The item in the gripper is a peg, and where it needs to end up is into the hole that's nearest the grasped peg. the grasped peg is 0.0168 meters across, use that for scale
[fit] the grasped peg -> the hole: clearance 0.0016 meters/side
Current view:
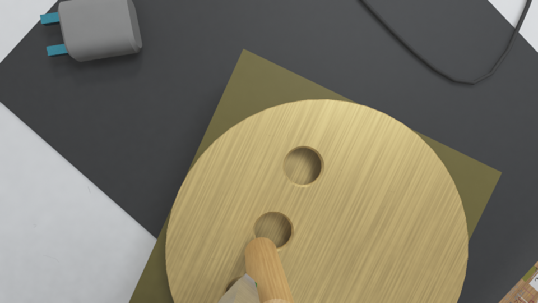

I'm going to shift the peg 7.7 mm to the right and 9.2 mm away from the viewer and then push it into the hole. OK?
Not yet. That move goes the wrong way. Swing the peg's back end 5° to the left and 5° toward the viewer, pivoting on its tip. Move the peg 7.7 mm to the right and 9.2 mm toward the viewer. Then slide it straight in.
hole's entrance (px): (273, 231)
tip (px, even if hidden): (260, 251)
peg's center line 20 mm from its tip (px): (264, 272)
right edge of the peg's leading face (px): (273, 249)
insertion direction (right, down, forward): [-0.04, -0.05, 1.00]
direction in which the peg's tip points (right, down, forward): [-0.13, -0.13, 0.98]
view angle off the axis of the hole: 19°
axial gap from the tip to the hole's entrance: 1.0 mm
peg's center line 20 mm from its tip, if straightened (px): (260, 268)
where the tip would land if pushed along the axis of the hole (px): (260, 250)
